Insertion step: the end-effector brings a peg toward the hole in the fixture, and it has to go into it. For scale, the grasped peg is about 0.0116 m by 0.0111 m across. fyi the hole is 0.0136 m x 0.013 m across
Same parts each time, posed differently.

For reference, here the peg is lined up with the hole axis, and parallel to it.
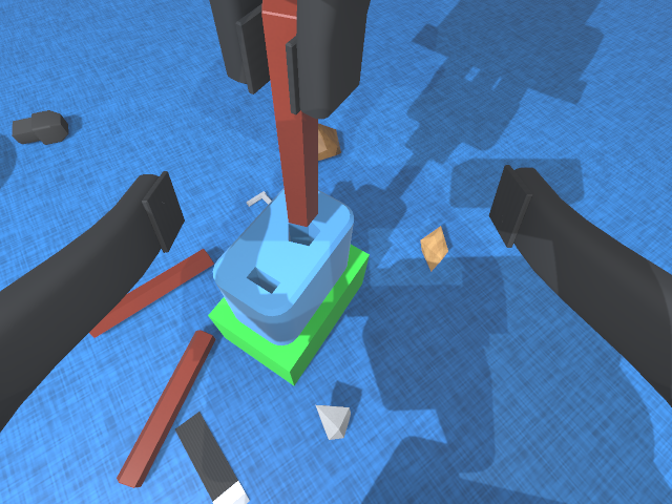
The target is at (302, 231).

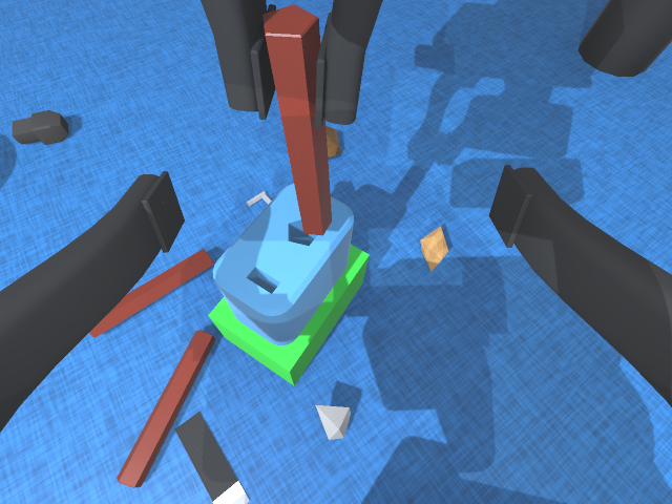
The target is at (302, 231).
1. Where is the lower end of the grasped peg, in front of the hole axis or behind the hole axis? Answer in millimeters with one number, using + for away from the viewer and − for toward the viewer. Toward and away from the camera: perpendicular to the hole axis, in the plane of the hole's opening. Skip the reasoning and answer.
-3.3

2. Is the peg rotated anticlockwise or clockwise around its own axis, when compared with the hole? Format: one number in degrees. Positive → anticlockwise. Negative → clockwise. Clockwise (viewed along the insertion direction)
6

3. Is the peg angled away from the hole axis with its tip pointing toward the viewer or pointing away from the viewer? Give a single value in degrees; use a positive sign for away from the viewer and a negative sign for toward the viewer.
0

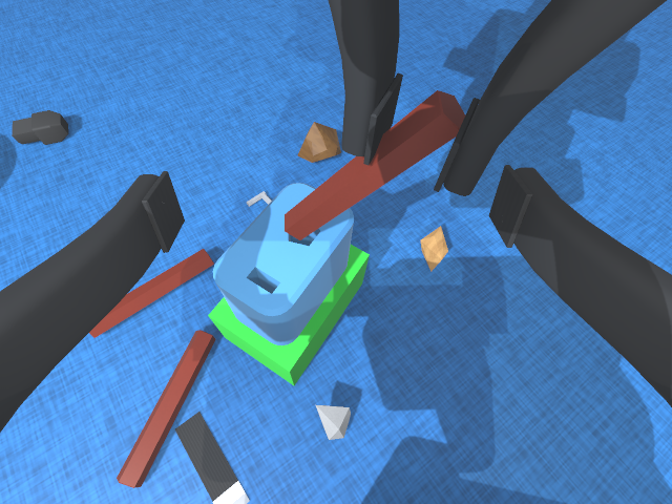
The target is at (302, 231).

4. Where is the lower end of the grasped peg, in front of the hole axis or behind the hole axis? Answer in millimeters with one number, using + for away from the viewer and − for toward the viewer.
-0.6

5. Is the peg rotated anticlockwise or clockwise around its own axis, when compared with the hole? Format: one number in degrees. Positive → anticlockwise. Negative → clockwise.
1

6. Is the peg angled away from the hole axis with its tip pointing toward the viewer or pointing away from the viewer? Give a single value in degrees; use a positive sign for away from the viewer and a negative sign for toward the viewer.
10

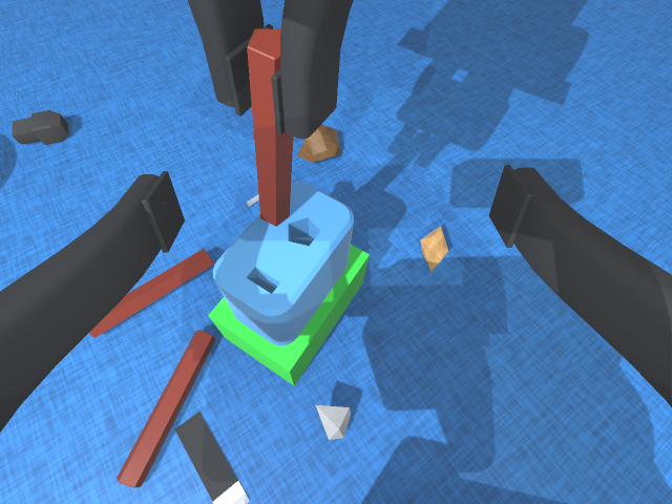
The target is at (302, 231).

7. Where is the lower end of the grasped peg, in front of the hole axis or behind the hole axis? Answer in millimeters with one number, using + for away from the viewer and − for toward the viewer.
9.5

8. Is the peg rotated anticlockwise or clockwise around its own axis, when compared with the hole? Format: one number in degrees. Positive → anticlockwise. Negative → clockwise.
-11

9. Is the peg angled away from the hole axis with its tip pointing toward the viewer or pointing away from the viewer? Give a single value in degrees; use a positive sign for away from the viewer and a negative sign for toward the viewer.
3

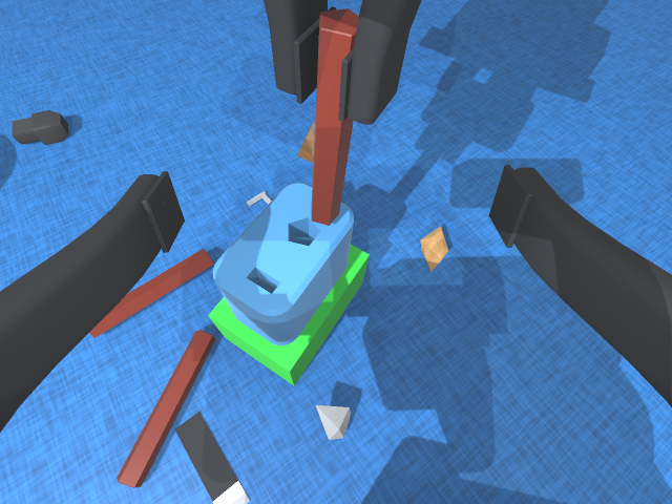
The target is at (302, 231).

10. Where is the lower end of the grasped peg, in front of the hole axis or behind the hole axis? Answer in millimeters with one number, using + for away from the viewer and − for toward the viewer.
5.2

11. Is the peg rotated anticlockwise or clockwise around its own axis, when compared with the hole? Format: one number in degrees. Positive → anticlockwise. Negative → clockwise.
-1

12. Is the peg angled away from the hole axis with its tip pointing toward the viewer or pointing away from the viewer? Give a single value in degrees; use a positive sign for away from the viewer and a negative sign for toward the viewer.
-1

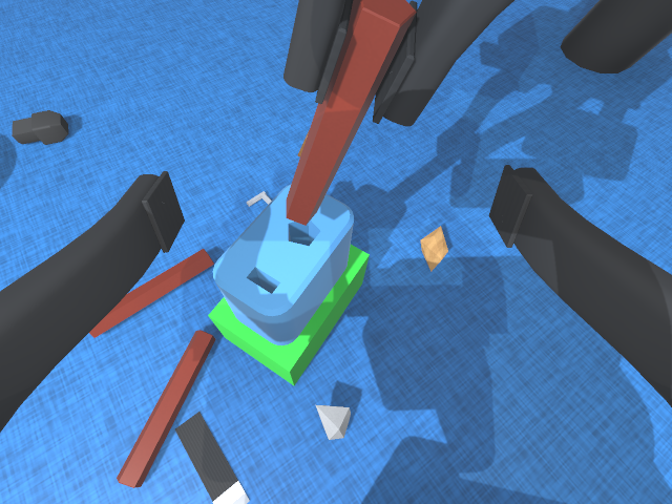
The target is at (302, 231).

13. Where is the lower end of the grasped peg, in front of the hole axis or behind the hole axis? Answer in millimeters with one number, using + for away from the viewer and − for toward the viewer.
-3.6

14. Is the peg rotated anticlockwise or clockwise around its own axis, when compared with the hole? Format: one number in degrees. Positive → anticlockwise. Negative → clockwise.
1

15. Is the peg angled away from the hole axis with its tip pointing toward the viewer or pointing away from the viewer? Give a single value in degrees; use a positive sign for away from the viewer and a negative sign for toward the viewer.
5
